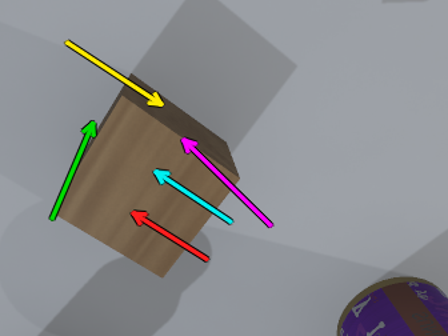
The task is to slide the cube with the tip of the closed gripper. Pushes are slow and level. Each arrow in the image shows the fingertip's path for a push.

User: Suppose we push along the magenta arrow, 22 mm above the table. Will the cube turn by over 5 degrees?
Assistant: Yes.
